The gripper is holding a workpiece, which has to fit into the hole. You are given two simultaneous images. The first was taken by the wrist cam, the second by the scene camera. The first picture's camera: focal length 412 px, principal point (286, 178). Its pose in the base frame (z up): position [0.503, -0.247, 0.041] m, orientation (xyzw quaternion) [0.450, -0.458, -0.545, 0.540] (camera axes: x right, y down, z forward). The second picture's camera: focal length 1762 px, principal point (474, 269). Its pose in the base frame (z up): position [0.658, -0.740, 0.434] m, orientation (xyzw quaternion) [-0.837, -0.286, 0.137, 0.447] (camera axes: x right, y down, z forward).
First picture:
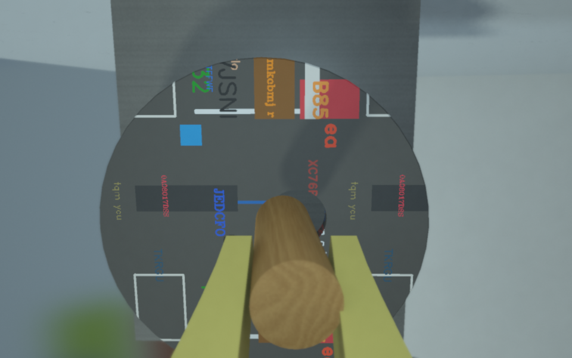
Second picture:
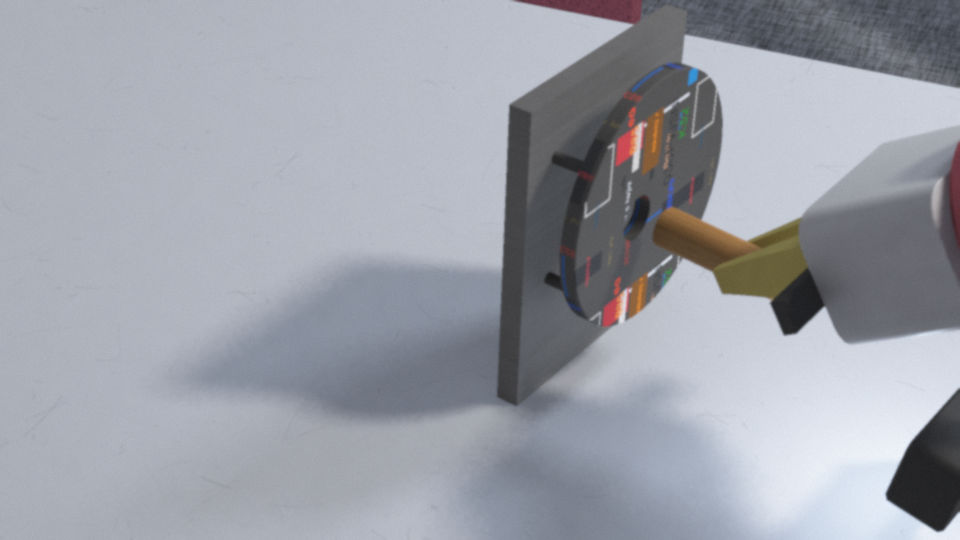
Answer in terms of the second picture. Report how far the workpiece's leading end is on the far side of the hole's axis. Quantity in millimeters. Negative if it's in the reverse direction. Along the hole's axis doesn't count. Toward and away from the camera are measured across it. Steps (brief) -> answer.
The second picture: leading end at (664, 226), hole at (636, 218)
The first picture: leading end at (282, 222), hole at (297, 218)
Let g be the gap along the axis, d the offset away from the second picture's camera, and s the offset downward in the second picture
s ≈ -1.1 mm
In the second picture it looks 10.9 mm out along the axis: 0.91 g + 0.42 d = 10.9
In the first picture it looks -4.2 mm across the axis (right is positive): -0.78 d + 0.63 s = -4.2
Solving: g = 9.9 mm, d = 4.5 mm
=> 4.5
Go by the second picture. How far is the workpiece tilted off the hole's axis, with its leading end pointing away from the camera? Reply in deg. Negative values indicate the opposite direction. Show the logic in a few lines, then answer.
Leading end at (664, 226)
30 mm back along its center line: (731, 257)
If it were straight, that would be at (734, 254)
The difference has a component of 1.4 px nearer to the camera
At about 1.0 px/mm, that's 1.4 / 1.0 = 1.4 mm
Its rear end leans asin(1.4 / 30) = 3° that way, so its leading end points further from the camera
=> 3
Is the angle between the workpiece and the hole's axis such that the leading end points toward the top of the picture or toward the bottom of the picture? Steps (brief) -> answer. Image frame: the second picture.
Leading end at (664, 226)
30 mm back along its center line: (731, 257)
If it were straight, that would be at (734, 254)
The difference has a component of 4.1 px toward the bottom of the picture
At about 2.71 px/mm, that's 4.1 / 2.71 = 1.5 mm
Its rear end leans asin(1.5 / 30) = 3° that way, so its leading end points toward the top of the picture
=> Up
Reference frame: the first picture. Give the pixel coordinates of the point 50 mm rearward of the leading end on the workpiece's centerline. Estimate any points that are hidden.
(296, 299)
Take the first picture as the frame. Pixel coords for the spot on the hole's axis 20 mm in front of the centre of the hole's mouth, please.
(298, 238)
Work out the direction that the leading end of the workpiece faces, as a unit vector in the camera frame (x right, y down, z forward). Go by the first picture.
[-0.05, -0.16, 0.99]
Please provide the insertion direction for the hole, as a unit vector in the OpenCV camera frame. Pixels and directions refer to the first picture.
[0.01, -0.18, 0.98]
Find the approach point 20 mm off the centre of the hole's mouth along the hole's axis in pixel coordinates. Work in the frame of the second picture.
(682, 236)
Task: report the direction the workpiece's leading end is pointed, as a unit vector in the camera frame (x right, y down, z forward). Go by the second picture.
[-0.76, -0.40, 0.52]
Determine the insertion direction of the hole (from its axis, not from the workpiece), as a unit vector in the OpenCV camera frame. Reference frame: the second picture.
[-0.80, -0.36, 0.49]
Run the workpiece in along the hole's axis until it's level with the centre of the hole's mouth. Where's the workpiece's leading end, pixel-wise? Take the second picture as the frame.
(642, 217)
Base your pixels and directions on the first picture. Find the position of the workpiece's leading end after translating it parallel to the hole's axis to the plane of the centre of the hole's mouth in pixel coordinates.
(283, 213)
